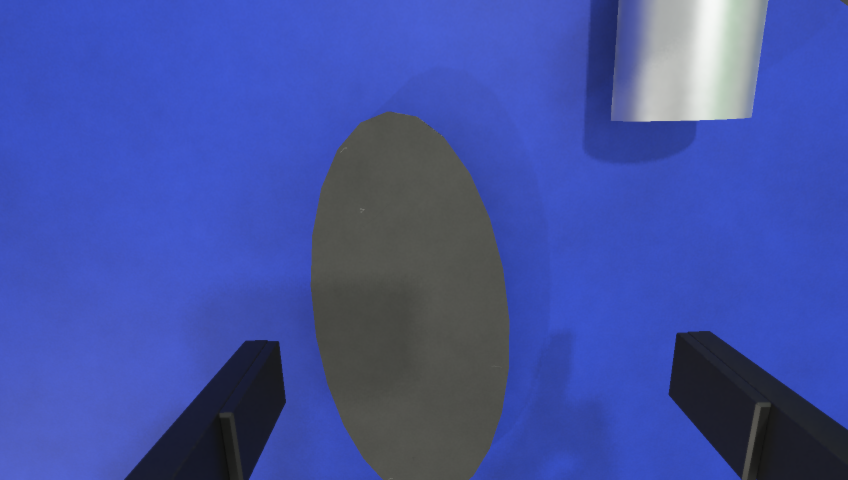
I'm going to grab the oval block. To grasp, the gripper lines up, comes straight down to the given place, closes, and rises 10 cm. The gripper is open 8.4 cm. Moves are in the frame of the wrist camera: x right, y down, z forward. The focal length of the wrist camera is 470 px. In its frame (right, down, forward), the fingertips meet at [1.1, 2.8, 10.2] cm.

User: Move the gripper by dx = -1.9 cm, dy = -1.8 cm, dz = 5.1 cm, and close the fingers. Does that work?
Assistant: Yes
